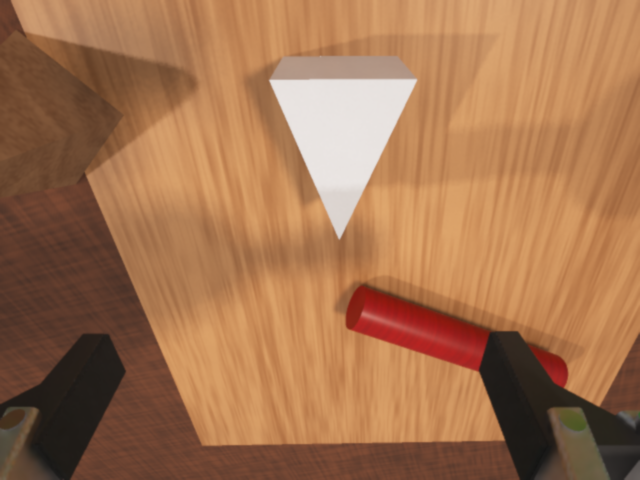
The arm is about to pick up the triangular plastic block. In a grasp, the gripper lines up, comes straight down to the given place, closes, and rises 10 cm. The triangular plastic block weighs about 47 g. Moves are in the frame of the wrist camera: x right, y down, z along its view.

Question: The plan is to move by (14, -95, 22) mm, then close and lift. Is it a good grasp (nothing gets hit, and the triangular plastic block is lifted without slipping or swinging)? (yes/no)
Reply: no

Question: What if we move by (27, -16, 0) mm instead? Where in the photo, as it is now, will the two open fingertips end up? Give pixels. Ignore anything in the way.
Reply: (217, 292) and (585, 289)

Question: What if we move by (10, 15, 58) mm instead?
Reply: (212, 348) and (448, 347)

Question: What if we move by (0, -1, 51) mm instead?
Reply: (183, 313) and (429, 311)

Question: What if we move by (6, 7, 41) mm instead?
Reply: (190, 339) and (452, 337)

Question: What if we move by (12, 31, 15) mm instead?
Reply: (181, 436) and (501, 437)
